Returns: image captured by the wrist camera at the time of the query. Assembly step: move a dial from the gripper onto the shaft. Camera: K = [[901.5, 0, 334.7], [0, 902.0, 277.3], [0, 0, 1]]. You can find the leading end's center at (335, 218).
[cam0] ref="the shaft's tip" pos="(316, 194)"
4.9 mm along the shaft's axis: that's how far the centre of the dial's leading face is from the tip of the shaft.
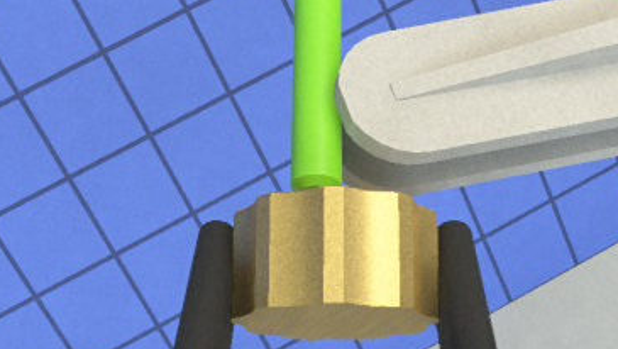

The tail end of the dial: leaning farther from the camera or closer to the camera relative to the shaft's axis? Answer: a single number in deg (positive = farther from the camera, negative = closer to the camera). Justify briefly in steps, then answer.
Leading end at (335, 218)
10 mm back along its center line: (335, 282)
If it were straight, that would be at (335, 279)
The difference has a component of 4.5 px farther from the camera
At about 2.65 px/mm, that's 4.5 / 2.65 = 1.7 mm
Its tail end leans asin(1.7 / 10) = 10° that way, so its leading end points closer to the camera
So: 10
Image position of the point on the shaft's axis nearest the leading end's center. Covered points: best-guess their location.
(316, 222)
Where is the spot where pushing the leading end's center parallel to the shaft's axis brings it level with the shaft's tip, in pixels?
(335, 189)
